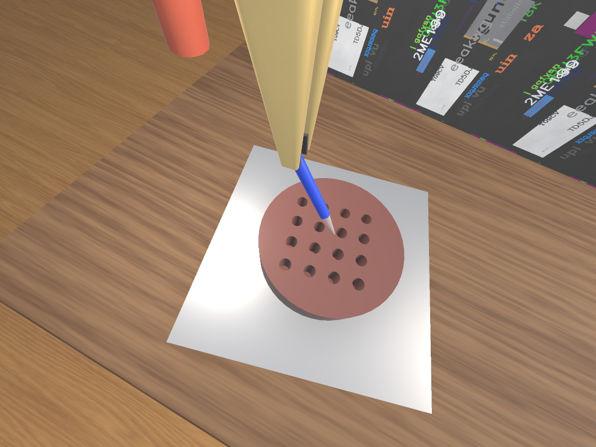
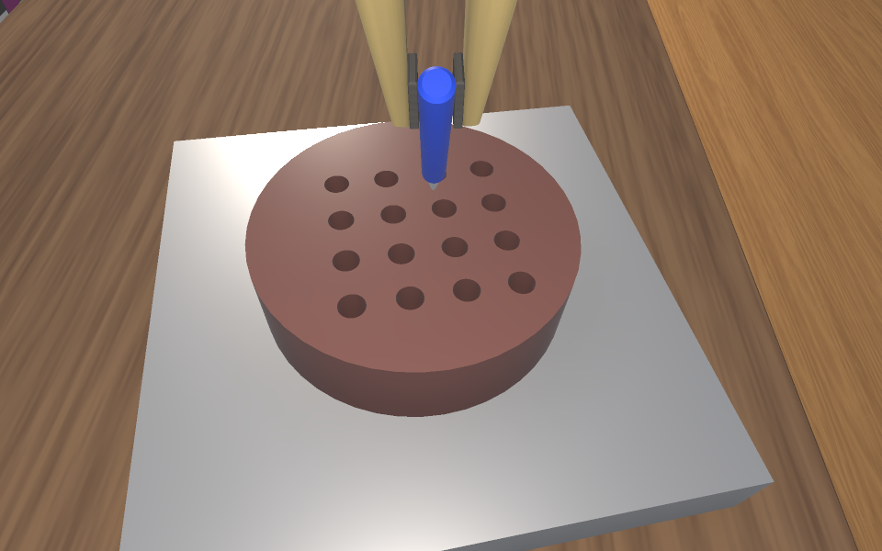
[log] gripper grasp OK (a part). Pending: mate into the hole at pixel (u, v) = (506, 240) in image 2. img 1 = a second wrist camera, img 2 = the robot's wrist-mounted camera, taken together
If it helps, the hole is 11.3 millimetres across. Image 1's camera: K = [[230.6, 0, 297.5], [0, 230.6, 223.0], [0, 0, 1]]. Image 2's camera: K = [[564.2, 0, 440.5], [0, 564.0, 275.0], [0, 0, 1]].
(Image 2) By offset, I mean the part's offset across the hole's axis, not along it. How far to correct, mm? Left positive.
-33 mm

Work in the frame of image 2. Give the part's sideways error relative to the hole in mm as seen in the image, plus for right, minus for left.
-33 mm

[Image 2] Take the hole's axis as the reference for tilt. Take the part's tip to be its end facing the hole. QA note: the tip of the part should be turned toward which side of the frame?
Right

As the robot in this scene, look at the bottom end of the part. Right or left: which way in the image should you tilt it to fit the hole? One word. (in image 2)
right

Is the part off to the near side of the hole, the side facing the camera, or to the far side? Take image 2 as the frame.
far

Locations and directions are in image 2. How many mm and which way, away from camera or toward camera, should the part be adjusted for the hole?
1 mm toward the camera.

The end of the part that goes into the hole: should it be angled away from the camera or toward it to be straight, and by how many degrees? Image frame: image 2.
Toward the camera, 33°

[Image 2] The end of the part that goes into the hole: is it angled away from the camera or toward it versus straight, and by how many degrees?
Away from the camera, 33°
